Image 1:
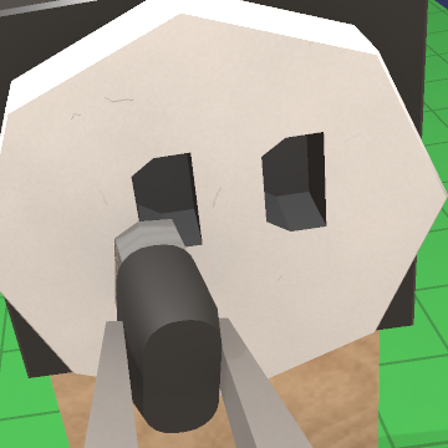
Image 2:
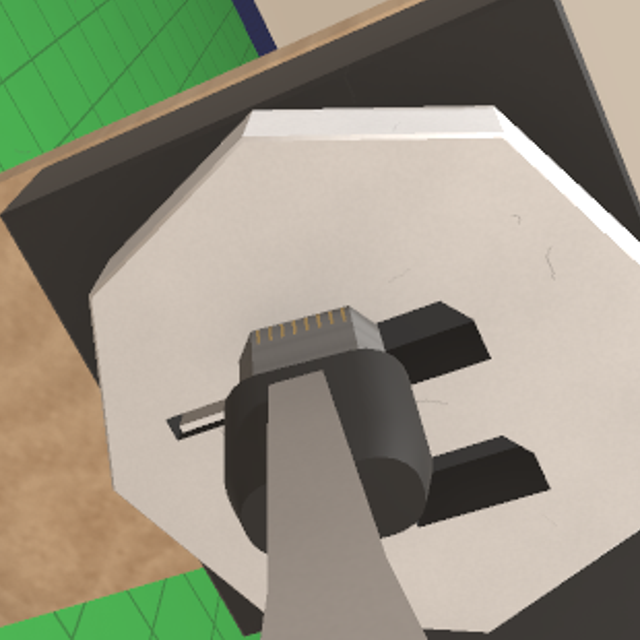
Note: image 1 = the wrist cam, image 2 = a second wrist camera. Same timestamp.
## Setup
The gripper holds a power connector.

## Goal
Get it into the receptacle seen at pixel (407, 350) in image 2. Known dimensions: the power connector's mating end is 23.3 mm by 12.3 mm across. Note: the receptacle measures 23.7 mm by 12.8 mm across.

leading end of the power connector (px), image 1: [142, 267]
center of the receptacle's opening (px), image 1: [166, 204]
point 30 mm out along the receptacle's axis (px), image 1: [184, 303]
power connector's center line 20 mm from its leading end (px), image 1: [163, 325]
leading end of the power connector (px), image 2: [309, 348]
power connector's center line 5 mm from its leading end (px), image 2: [312, 367]
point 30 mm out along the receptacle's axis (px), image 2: [415, 468]
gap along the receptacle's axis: 2 mm
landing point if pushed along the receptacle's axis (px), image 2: [310, 341]
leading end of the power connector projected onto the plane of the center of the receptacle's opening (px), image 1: [141, 261]
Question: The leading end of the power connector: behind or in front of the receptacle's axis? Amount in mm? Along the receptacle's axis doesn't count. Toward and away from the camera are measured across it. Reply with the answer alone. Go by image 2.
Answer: in front, 1 mm
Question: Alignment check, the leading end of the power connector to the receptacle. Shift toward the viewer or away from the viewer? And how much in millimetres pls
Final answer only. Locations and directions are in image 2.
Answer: away, 1 mm
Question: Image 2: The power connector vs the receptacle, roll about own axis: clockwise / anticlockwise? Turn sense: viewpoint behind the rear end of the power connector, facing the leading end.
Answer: clockwise
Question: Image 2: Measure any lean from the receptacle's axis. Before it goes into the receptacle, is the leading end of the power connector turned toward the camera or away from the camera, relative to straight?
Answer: toward
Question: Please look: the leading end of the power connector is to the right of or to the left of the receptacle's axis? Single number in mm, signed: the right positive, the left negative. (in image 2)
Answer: -16
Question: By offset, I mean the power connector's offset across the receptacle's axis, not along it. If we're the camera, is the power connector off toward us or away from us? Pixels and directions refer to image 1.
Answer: away from us
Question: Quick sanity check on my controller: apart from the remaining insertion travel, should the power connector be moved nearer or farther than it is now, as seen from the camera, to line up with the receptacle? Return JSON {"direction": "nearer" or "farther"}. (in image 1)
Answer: {"direction": "nearer"}
